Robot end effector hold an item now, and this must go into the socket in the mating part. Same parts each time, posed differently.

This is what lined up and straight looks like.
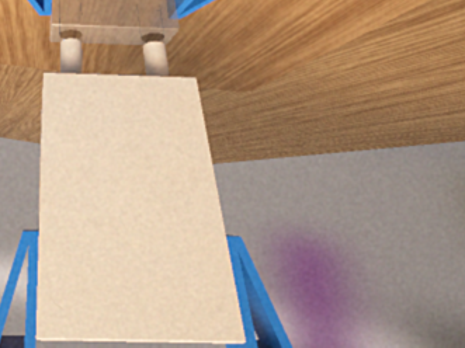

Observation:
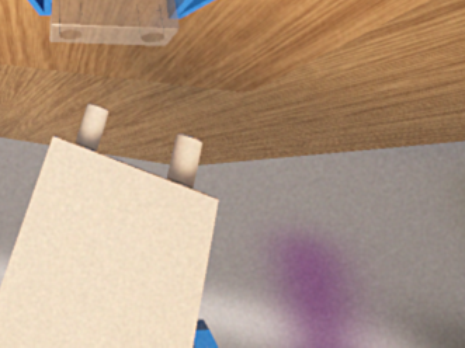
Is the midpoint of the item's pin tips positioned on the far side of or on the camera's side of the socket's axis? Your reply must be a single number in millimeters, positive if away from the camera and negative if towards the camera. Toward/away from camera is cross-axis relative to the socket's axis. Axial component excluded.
4

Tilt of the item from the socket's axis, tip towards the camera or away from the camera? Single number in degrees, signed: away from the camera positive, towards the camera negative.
-3

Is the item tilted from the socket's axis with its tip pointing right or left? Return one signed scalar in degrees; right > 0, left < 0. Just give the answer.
21

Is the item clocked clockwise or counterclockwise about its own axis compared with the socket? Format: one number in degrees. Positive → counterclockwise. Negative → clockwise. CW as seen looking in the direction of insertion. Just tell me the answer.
15
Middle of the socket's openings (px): [111, 36]
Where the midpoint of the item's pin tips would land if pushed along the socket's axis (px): [133, 39]

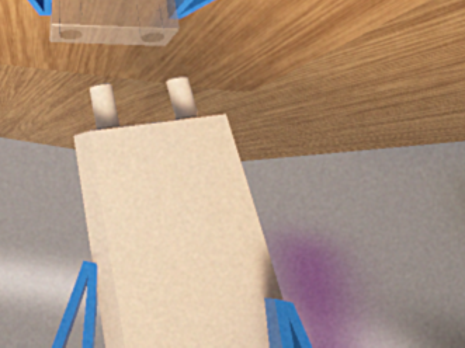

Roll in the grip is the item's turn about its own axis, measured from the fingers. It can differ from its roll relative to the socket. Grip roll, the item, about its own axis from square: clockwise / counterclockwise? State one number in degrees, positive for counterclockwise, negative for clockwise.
-26

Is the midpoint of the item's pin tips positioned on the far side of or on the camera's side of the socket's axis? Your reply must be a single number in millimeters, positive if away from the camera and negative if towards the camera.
6

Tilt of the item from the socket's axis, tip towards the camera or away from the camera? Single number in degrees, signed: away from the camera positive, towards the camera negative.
-9

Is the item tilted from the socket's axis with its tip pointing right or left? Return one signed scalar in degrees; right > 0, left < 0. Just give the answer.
-7

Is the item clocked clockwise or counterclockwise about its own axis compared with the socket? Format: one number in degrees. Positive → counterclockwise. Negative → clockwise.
-11
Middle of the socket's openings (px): [111, 36]
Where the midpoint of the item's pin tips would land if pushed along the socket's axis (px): [135, 41]

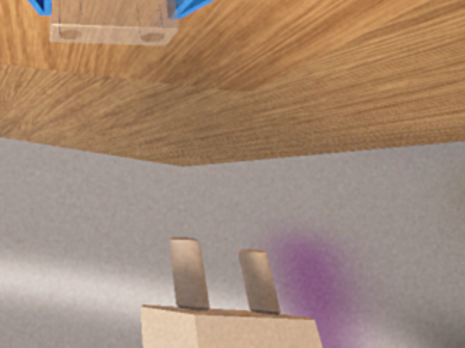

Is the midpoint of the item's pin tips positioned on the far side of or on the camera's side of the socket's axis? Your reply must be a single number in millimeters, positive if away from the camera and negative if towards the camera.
8

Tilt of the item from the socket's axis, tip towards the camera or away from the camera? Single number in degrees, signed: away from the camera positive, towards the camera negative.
8

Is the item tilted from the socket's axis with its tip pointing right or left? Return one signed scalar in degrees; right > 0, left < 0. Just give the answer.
1

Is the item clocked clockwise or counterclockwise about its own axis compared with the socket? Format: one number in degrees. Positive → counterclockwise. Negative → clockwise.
-31
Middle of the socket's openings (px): [111, 36]
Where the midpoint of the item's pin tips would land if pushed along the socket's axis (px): [182, 39]

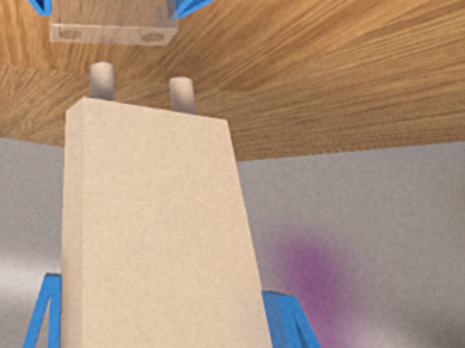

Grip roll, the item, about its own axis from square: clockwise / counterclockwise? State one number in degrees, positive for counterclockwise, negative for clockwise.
-21

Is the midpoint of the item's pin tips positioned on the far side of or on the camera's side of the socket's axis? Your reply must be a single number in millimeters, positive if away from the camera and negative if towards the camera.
2

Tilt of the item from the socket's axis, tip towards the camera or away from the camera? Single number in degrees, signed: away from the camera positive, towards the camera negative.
4

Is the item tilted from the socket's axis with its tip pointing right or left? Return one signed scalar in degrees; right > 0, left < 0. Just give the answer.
1

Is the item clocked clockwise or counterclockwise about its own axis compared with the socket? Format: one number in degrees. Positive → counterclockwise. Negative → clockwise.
-15
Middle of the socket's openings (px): [111, 36]
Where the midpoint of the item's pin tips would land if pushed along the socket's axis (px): [138, 37]

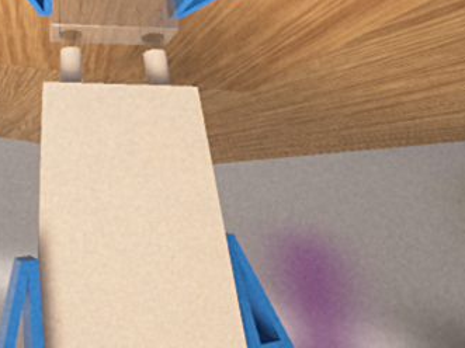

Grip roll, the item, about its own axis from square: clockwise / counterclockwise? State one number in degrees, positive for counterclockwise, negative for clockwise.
11

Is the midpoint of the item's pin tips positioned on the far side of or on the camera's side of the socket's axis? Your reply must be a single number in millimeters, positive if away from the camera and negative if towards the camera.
0

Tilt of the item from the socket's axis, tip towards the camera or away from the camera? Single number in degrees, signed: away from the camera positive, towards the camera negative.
0

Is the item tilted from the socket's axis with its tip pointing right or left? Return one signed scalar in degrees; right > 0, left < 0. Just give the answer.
0

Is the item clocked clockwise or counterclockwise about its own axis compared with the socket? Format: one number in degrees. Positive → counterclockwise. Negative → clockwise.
0
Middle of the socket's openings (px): [111, 36]
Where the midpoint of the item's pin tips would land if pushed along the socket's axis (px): [111, 36]

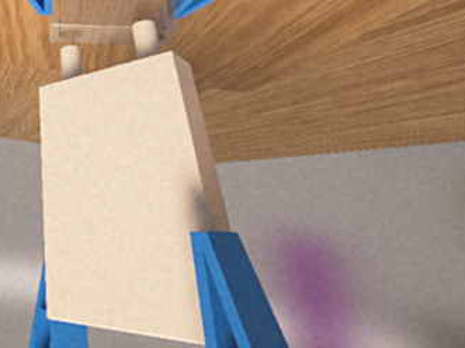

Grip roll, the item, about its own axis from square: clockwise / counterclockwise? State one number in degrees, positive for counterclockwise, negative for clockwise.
-19

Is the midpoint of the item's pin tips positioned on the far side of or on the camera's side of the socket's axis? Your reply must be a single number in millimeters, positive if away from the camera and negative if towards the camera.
-2

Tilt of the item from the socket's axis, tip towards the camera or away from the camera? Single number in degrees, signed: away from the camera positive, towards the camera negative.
-1

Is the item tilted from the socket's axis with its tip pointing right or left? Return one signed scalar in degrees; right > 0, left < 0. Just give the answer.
-4

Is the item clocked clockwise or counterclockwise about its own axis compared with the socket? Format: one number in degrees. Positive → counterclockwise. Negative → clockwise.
41
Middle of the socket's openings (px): [111, 36]
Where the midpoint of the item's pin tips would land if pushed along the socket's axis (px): [104, 34]

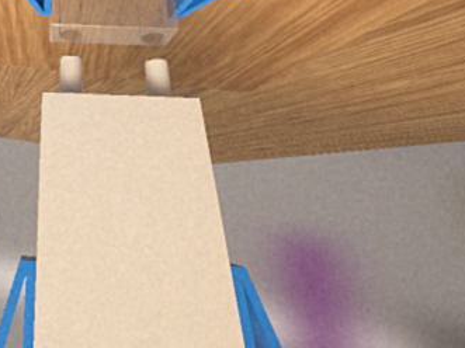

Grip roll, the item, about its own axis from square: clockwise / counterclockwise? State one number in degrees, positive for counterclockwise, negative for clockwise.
0

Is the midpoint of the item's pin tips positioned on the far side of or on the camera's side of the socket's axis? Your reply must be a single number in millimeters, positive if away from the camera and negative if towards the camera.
0

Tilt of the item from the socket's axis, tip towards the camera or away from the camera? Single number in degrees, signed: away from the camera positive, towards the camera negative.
0

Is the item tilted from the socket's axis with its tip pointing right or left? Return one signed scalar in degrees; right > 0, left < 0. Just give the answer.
0

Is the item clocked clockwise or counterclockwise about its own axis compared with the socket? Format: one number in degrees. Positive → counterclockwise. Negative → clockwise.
0
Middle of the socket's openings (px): [111, 36]
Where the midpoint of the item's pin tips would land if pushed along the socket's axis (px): [111, 36]
